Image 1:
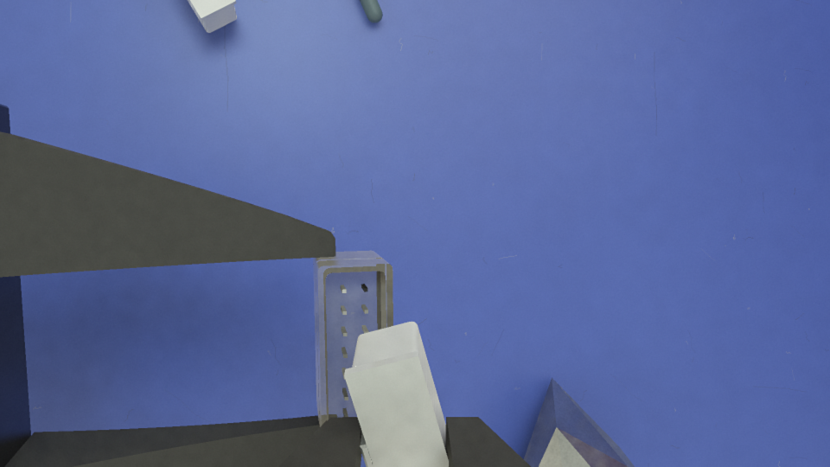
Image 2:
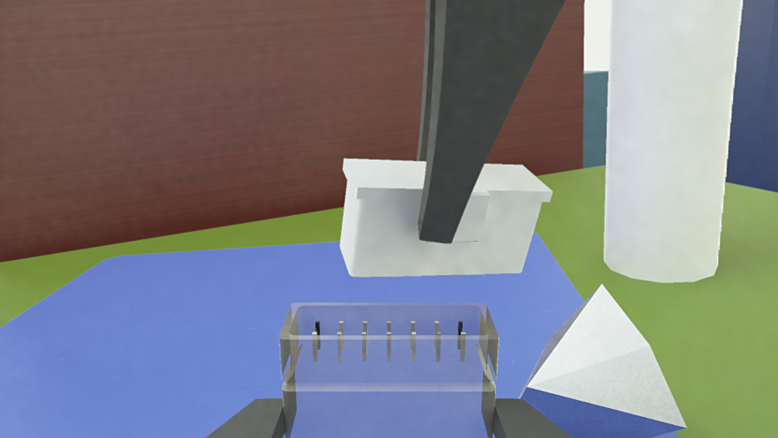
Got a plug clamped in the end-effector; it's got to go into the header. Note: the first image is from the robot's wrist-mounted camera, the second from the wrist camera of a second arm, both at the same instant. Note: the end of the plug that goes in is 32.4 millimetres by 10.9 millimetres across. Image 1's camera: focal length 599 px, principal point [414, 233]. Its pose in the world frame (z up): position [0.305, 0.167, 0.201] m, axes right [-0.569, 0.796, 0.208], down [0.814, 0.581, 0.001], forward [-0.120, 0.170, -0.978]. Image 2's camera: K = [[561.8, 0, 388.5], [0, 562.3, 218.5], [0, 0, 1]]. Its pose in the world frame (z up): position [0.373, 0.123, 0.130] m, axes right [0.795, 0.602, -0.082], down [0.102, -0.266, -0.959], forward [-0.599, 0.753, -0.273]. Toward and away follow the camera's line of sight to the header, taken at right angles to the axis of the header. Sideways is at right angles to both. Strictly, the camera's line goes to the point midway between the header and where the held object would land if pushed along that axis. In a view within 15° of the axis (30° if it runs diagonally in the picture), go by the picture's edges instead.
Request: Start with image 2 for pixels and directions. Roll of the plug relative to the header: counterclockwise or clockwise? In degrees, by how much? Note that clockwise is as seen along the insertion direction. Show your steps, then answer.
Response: Across its leading end, its midline runs from [344, 261] to [510, 258]
Matched to the header, that would run from [343, 248] to [517, 270]
So it's rolled about 15° counterclockwise
Final answer: 15 degrees counterclockwise

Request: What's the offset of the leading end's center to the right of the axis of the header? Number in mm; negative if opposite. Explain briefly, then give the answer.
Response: Leading end at [431, 259], header at [389, 319]
Gap along the axis ≈ 7.7 mm
Pushed straight in, it lands at [430, 298]
Its miss has a component of 41.0 px right
Scale that way ≈ 5.58 px/mm
Offset = 41.0 / 5.58 = 7.3 mm
Final answer: 7.3

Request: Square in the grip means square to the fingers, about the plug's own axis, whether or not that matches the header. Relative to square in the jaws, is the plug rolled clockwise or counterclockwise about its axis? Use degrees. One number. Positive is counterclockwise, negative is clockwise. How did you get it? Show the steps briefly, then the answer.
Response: Across its leading end, its midline runs from [344, 261] to [510, 258]
Square in the fingers, that would run from [343, 248] to [517, 270]
So it's rolled about 15° counterclockwise
Final answer: 15

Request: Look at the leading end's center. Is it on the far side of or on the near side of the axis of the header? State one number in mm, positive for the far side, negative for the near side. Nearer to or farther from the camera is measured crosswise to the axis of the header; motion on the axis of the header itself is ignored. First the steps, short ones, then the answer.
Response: Image 2: leading end at [431, 259], header at [389, 319]
Image 1: leading end at [410, 408], header at [357, 357]
Let g be the gap along the axis, d the offset away from image 2's camera, and s the offset to the right in image 2
s ≈ 7.3 mm
In image 2 it looks 10.7 mm out along the axis: 0.9 g + 0.44 d - 0.02 s = 10.7
In image 1 it looks 5.5 mm across the axis (right is positive): 0.93 d - 0.37 s = 5.5
Solving: g = 7.7 mm, d = 8.8 mm
Final answer: 8.8

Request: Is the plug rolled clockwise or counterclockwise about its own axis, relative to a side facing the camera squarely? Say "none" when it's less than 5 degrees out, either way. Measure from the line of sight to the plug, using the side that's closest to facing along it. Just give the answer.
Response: Counterclockwise

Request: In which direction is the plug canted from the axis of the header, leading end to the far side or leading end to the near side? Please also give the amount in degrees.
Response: 11 degrees to the far side

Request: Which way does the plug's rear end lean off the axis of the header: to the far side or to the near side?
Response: Near side
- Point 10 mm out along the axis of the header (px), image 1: [363, 374]
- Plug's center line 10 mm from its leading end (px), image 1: [410, 438]
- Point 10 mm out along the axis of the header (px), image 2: [389, 264]
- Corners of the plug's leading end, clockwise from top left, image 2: [338, 245], [498, 243], [523, 274], [350, 278]
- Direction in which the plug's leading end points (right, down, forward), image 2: [-0.14, 0.88, 0.45]
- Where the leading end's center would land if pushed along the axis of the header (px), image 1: [402, 393]

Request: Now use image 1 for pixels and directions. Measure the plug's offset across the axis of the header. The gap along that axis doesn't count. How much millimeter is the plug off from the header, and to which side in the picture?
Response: 4.8 mm to the right

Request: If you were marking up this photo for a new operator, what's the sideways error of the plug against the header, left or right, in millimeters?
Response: Right, 4.8 mm
